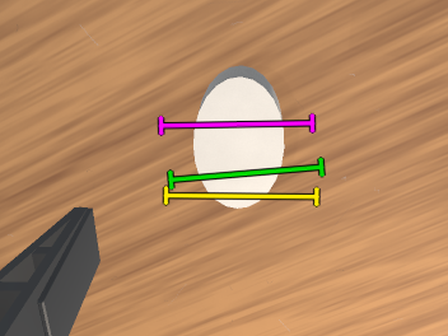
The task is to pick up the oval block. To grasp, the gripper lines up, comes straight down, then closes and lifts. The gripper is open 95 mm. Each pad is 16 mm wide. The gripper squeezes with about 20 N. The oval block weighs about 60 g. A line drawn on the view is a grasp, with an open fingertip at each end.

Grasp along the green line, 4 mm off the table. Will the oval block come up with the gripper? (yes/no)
yes
